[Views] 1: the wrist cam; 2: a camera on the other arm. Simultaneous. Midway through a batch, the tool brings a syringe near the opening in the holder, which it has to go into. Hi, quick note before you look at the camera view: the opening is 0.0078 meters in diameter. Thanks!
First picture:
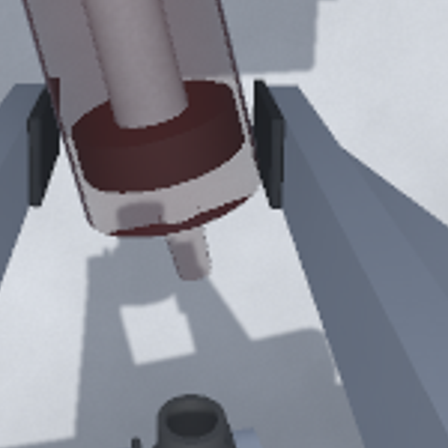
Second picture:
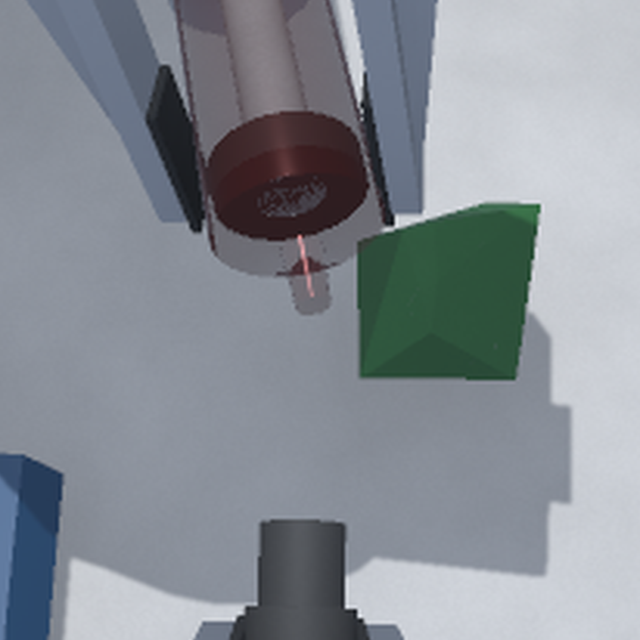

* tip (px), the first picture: (195, 272)
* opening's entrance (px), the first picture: (191, 418)
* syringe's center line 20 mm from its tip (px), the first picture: (159, 138)
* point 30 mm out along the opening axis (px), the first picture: (192, 266)
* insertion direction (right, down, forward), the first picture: [0.02, 0.92, 0.40]
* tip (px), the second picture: (313, 306)
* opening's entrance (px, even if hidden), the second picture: (302, 523)
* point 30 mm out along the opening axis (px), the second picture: (308, 286)
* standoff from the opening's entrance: 27.8 mm
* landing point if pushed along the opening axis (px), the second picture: (308, 525)
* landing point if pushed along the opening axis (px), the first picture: (194, 412)
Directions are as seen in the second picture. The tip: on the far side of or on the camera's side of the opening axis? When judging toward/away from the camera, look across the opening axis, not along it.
far side
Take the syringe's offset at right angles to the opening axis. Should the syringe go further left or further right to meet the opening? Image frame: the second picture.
left
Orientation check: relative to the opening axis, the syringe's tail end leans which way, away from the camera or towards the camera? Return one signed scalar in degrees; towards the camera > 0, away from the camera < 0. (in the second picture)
-13
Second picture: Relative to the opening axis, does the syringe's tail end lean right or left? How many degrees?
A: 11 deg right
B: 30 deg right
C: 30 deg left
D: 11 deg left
D
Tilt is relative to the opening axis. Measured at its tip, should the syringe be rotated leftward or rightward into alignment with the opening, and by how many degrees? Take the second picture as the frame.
Leftward, 11°
